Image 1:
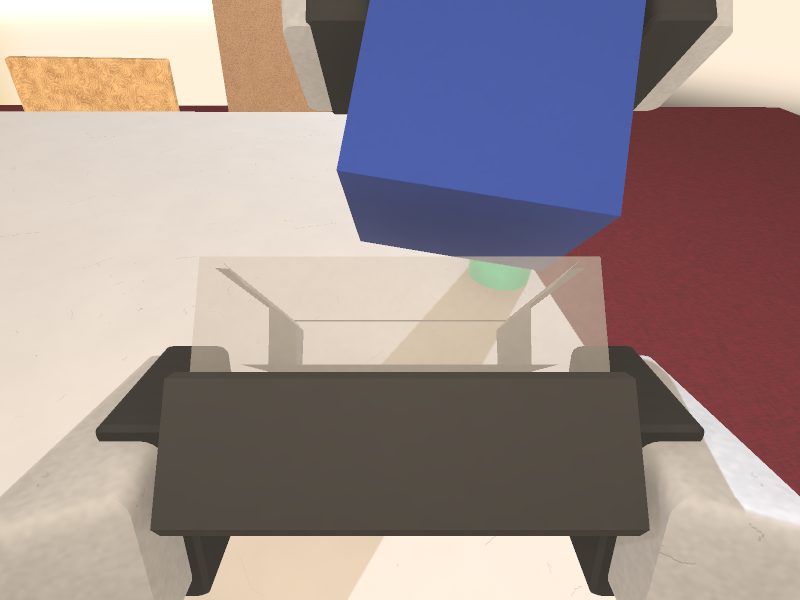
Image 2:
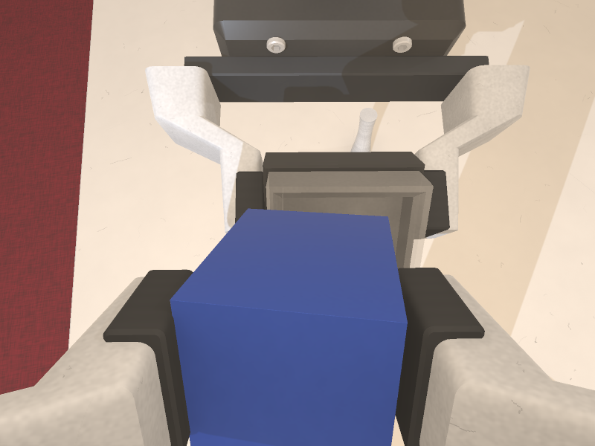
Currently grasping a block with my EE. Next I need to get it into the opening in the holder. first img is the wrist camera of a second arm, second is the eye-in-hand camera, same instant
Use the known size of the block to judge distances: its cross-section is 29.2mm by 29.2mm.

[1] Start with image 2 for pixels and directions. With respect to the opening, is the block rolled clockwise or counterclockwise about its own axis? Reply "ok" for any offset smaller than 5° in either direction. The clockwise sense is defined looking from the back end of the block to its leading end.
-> ok

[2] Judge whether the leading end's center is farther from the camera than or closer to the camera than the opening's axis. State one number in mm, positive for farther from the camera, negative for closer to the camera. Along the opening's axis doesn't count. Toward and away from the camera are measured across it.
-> -2.5

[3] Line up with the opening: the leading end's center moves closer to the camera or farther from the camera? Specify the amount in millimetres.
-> 2.5 mm farther

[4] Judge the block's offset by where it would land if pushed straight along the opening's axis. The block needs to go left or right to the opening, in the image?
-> Right

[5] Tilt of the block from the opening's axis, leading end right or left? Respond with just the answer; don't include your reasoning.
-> Right

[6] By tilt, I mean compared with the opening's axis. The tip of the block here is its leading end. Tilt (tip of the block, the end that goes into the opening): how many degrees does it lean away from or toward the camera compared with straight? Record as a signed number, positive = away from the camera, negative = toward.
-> 5.9°

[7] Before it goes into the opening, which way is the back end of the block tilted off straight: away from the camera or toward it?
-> The back end is tilted 5.9° toward the camera.
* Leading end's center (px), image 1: (461, 231)
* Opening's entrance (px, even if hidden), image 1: (399, 298)
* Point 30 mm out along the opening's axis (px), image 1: (399, 90)
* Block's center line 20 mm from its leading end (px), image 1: (483, 90)
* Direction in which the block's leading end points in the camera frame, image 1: [-0.17, 0.98, -0.13]
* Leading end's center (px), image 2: (314, 274)
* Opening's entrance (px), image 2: (345, 258)
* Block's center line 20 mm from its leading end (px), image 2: (301, 330)
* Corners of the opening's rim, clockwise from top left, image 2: (281, 201), (415, 200), (400, 307), (284, 308)
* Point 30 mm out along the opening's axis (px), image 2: (367, 348)
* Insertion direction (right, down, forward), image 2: [-0.01, -0.43, 0.90]
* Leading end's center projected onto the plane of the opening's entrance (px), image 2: (312, 254)
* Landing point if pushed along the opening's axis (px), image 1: (462, 296)

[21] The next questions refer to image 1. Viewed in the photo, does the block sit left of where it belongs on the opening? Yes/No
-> No

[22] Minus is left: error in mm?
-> 8.0 mm

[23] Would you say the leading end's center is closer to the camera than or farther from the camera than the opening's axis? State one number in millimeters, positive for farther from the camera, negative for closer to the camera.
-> -0.6

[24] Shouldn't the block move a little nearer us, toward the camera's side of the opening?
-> No
